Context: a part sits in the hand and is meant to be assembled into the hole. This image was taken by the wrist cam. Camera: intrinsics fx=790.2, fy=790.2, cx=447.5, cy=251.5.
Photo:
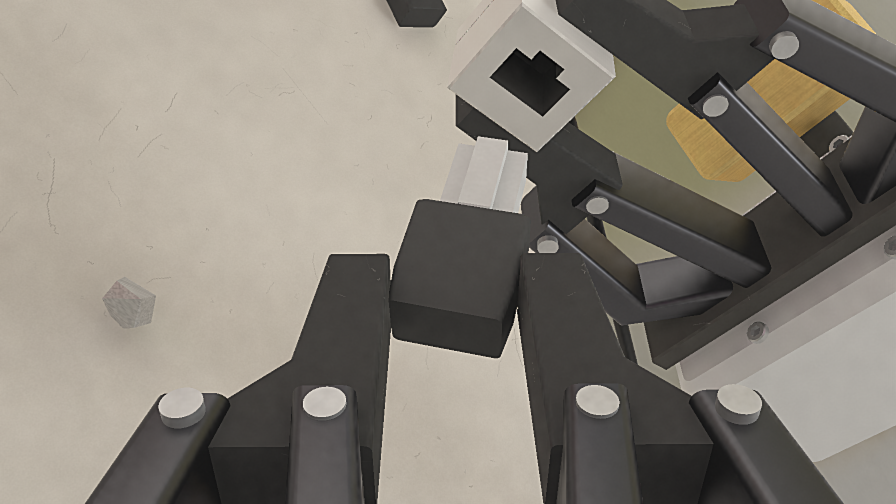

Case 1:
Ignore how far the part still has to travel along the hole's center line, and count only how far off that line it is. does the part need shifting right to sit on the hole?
yes
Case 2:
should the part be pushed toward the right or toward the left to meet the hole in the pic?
toward the right
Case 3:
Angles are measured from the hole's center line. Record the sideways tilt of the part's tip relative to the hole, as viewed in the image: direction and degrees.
Right, 8°
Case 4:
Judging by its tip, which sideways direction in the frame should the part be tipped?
Left
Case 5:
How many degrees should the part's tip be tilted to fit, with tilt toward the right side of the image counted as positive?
-8°
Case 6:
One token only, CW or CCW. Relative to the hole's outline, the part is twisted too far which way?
CCW
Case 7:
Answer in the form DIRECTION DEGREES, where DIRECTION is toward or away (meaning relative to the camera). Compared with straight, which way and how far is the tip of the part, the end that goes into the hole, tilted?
toward 11
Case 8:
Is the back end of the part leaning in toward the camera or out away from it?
away
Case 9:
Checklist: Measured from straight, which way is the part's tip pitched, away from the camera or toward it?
The tip is pitched 11° toward the camera.
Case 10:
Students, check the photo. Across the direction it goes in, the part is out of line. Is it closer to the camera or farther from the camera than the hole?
Farther
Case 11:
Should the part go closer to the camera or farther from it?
Closer
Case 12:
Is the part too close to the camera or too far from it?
Too far
